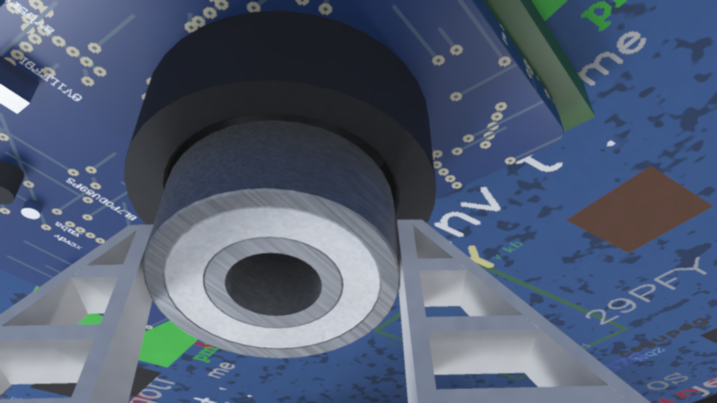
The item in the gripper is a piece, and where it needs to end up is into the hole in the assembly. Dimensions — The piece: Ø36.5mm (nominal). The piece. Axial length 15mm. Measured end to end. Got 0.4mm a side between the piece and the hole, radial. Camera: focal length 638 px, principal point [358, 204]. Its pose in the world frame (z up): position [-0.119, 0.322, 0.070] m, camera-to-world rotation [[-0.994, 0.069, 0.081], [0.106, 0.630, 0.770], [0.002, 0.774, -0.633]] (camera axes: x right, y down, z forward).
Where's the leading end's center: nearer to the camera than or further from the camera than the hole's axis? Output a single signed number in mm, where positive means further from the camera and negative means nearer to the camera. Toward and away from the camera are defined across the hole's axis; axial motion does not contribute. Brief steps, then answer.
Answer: Leading end at [280, 214], hole at [282, 200]
Gap along the axis ≈ 3.0 mm
Pushed straight in, it lands at [281, 199]
Its miss has a component of 0.1 px nearer to the camera
Scale that way ≈ 3.86 px/mm
Offset = 0.1 / 3.86 = 0.0 mm
Final answer: 0.0
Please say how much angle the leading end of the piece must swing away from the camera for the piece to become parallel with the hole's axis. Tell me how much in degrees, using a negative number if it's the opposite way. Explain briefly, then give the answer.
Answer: If it were straight, the piece would be seen about 52° from end-on
It's seen about 43° from end-on
Its tail end leans 52 - 43 = 9° nearer to the camera, so its leading end points further from the camera
Final answer: -9
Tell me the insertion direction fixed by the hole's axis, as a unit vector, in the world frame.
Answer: [0.00, 0.00, -1.00]
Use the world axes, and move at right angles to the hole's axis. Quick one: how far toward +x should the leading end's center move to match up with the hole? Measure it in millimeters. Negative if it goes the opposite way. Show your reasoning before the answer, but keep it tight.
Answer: Move to the right ≈ 0.1 mm, along [-0.97, 0.25, 0.00]
Move further from the camera ≈ 0.0 mm, along [0.25, 0.97, 0.00]
x: 0.1 × -0.97 + 0.0 × 0.25 = -0.1 mm
Final answer: -0.1
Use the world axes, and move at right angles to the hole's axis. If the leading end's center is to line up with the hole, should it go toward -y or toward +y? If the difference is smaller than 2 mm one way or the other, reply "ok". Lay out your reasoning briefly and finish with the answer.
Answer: Move to the right ≈ 0.1 mm, along [-0.97, 0.25, 0.00]
Move further from the camera ≈ 0.0 mm, along [0.25, 0.97, 0.00]
y: 0.1 × 0.25 + 0.0 × 0.97 = 0.0 mm
Final answer: ok
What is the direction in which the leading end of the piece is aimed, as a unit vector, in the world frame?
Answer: [0.04, 0.14, -0.99]
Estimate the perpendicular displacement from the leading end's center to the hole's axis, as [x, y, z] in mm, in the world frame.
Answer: [-0.1, 0.1, 0.0]
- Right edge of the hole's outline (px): [394, 210]
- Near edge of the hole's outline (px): [290, 117]
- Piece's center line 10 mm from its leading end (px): [276, 259]
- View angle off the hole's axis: 51 degrees
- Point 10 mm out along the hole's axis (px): [278, 250]
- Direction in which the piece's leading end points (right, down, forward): [-0.02, -0.67, 0.74]
